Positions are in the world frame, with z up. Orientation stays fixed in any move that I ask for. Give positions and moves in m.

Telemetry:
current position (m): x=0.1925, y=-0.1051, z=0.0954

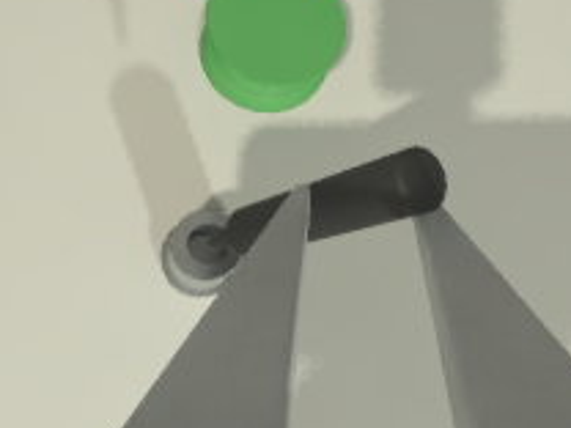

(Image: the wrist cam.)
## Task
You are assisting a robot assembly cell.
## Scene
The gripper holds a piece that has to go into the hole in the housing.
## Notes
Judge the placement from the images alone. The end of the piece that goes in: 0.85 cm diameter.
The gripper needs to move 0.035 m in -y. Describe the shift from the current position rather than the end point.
x=0.0000, y=-0.0350, z=0.0000
